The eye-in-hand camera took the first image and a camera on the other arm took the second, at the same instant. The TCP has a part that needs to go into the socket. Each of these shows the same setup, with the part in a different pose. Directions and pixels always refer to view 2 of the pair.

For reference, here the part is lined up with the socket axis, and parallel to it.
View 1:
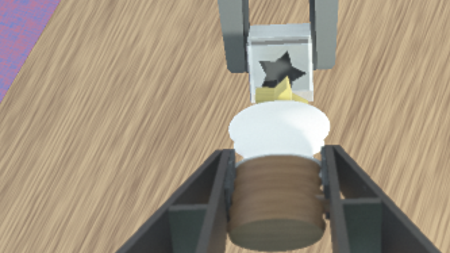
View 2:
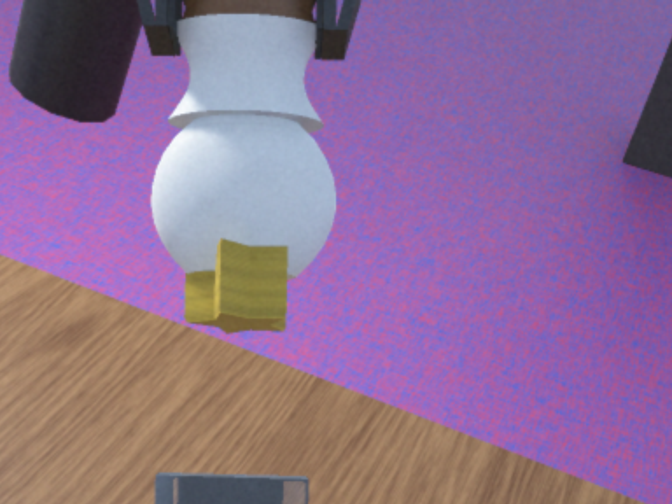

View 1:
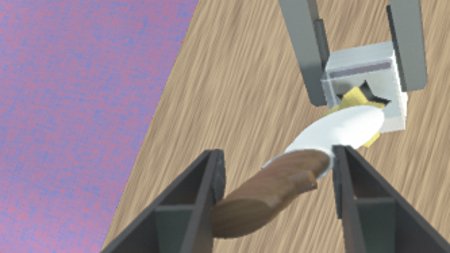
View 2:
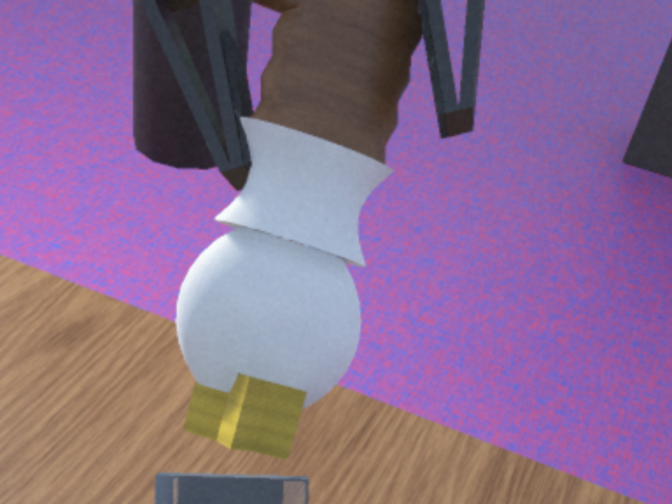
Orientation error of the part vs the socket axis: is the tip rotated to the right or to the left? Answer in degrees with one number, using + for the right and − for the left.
-13.6

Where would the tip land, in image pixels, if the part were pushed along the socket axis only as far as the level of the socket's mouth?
[236, 477]

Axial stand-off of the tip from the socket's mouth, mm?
4.7 mm

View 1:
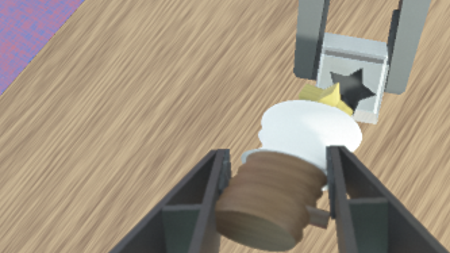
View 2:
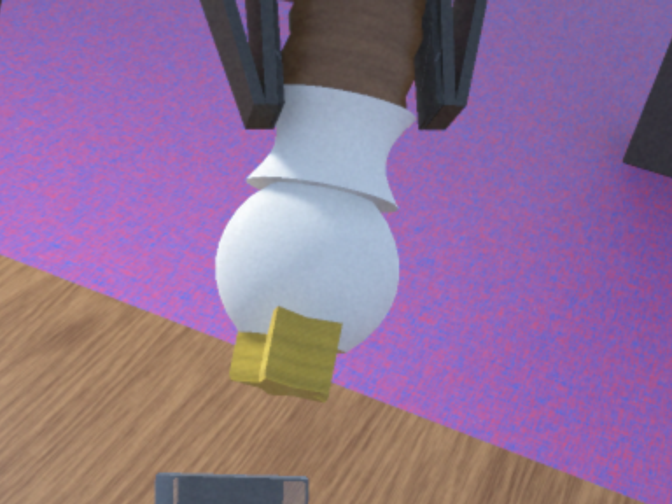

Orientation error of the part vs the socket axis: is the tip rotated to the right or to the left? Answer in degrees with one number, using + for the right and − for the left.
-9.7

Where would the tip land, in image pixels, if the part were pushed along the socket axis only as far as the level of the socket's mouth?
[280, 478]

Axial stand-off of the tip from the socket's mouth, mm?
12.6 mm

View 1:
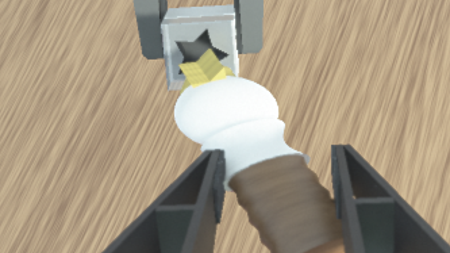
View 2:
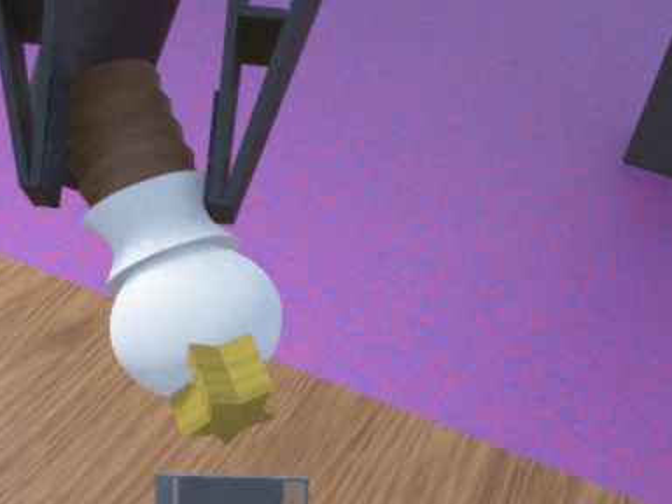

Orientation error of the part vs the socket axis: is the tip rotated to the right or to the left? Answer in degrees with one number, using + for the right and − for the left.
21.0

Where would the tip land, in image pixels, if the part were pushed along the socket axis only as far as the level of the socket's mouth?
[233, 477]

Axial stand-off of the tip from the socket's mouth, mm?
8.4 mm

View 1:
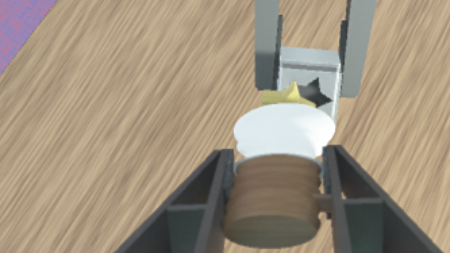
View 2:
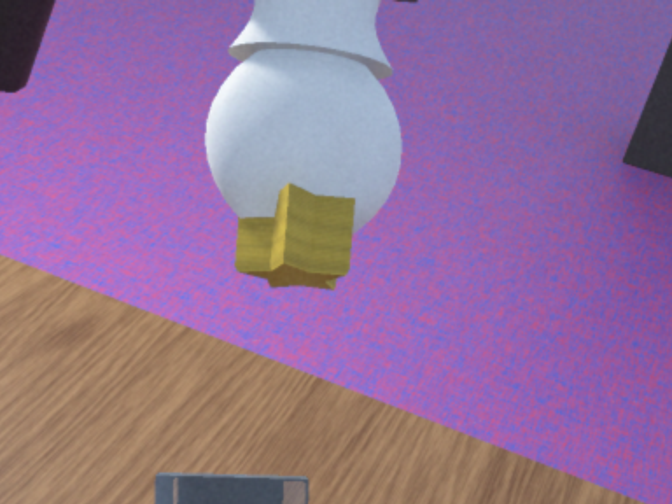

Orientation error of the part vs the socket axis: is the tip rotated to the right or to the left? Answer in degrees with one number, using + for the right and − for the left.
-3.0

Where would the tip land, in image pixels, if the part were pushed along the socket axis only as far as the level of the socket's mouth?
[288, 476]

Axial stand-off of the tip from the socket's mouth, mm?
26.3 mm

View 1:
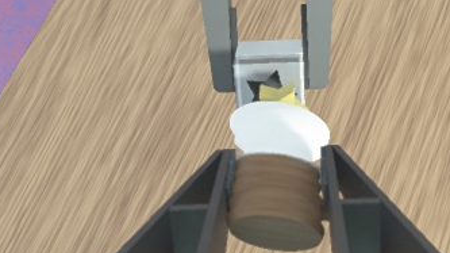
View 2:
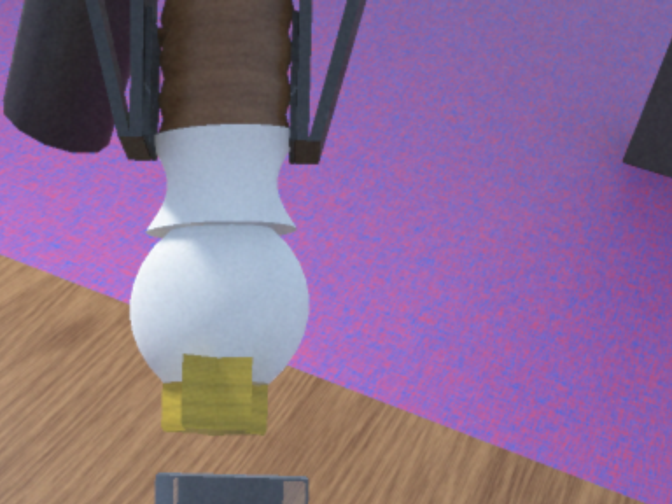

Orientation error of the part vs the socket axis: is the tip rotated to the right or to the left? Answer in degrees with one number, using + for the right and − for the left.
-0.1

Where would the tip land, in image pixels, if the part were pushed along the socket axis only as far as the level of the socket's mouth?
[213, 476]

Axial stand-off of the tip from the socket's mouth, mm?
6.3 mm
